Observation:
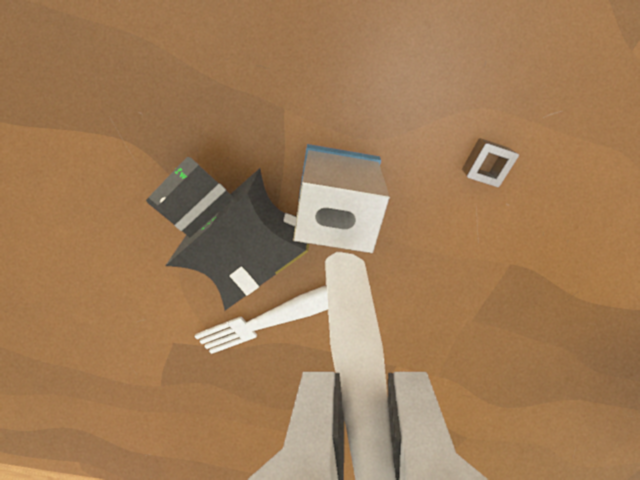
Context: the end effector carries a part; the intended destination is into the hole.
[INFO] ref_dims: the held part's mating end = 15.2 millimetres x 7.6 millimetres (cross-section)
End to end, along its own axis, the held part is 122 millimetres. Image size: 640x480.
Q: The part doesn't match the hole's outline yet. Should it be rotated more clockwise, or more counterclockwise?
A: It should be rotated more counterclockwise.
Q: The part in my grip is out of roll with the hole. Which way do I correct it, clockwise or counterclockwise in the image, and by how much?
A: Counterclockwise, by 3°.
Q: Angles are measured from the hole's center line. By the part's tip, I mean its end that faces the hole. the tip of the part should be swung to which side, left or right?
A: right
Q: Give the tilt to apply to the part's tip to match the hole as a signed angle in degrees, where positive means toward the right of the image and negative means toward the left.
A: +3°
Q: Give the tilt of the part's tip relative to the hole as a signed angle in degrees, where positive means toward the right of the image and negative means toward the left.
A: -3°
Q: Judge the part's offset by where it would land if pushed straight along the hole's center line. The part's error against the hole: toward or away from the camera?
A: Away
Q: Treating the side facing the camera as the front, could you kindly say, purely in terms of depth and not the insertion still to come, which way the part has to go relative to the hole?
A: Toward the front
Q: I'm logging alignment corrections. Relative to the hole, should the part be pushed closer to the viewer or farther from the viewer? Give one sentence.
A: It should be pushed closer to the viewer.
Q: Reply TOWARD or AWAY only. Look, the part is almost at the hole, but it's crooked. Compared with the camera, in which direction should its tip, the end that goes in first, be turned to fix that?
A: AWAY
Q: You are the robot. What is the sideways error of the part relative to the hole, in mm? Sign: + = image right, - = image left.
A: +3 mm
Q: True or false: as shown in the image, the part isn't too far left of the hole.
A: True
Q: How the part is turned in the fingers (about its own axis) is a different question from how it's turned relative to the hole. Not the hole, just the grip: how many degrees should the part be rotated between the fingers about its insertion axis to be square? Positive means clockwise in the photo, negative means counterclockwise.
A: -18°
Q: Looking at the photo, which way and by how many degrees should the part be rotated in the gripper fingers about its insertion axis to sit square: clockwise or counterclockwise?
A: counterclockwise, 18°
